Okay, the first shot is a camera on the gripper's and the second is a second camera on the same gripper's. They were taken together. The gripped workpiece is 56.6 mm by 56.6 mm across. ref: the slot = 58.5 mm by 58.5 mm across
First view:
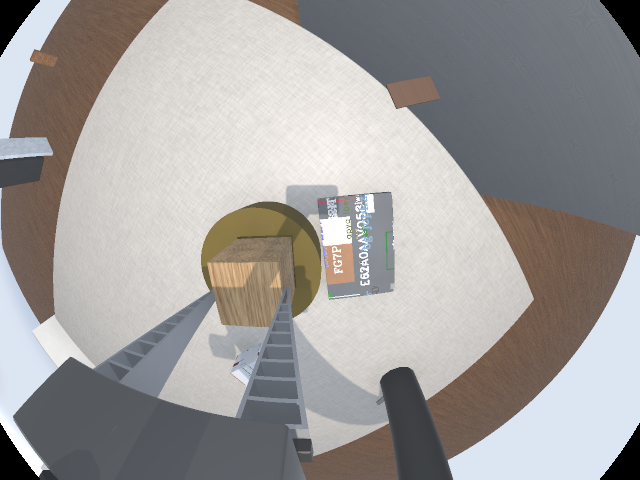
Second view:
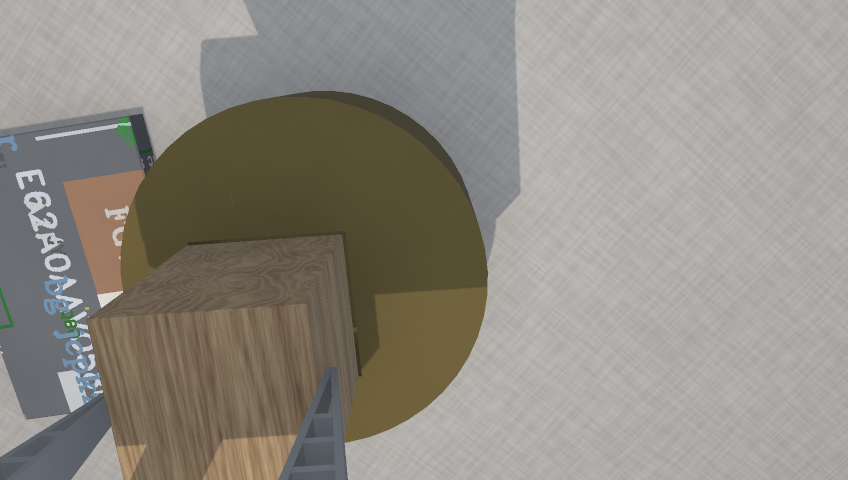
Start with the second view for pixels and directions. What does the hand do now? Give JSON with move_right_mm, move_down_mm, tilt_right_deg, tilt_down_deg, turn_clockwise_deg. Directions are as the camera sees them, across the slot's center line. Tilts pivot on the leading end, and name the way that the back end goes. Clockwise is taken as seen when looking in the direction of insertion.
{"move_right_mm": 0.0, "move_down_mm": 0.5, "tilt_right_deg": 0, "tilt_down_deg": 0, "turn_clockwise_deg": 0}
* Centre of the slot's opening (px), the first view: (266, 262)
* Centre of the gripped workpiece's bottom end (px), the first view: (266, 264)
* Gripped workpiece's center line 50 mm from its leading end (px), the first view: (253, 285)
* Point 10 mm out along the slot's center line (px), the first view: (264, 266)
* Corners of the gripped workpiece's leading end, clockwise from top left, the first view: (237, 238), (291, 236), (295, 288), (244, 288)
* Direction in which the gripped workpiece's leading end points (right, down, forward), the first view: [0.00, -0.26, 0.96]
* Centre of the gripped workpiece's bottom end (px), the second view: (275, 312)
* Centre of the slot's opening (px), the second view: (277, 311)
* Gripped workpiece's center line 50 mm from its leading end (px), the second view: (235, 375)
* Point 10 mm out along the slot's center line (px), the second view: (270, 321)
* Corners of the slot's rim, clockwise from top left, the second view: (186, 242), (345, 230), (362, 376), (213, 386)
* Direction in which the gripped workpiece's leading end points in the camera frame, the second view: [0.00, -0.26, 0.96]
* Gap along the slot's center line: 2.5 mm
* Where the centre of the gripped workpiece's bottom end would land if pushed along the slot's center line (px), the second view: (276, 310)
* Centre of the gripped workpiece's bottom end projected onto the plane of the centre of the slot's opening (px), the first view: (266, 263)
